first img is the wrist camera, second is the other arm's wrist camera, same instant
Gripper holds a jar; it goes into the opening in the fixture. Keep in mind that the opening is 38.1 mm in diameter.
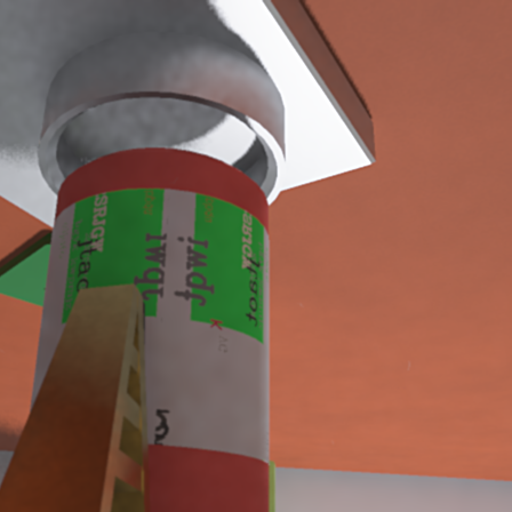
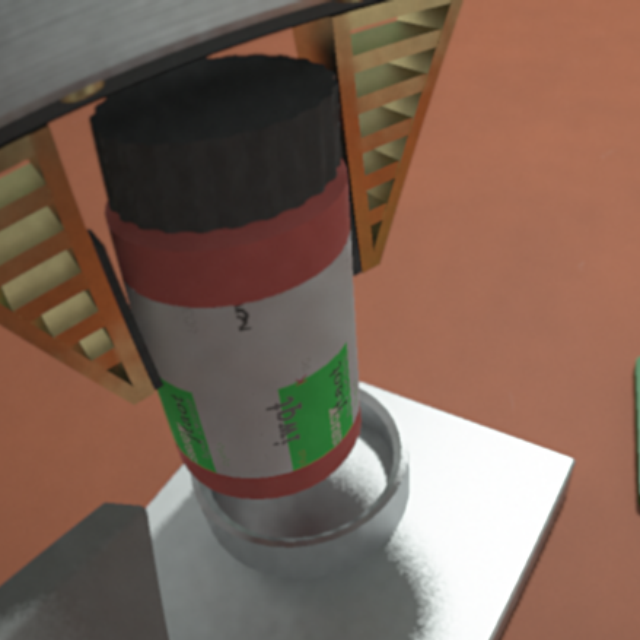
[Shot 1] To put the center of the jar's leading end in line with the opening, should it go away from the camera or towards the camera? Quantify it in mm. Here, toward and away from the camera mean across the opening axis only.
Away, 4.3 mm
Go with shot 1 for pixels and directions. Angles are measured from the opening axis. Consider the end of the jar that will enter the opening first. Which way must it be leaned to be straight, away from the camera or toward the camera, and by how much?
Away from the camera, 2°
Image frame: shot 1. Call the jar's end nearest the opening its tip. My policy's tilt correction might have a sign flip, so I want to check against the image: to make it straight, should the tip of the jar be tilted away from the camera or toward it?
The tip should be tilted away from the camera.
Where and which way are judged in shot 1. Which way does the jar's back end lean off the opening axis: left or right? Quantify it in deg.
Right, 1°
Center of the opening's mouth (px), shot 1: (160, 176)
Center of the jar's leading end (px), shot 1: (163, 200)
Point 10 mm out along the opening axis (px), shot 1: (157, 224)
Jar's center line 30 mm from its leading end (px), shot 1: (152, 373)
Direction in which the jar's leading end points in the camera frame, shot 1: [0.06, -0.94, 0.33]
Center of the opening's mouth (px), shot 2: (297, 451)
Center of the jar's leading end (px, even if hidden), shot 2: (269, 430)
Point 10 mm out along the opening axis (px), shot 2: (289, 417)
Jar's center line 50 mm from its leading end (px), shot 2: (226, 193)
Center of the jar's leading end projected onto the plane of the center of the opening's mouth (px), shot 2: (276, 456)
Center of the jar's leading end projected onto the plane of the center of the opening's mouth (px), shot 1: (166, 162)
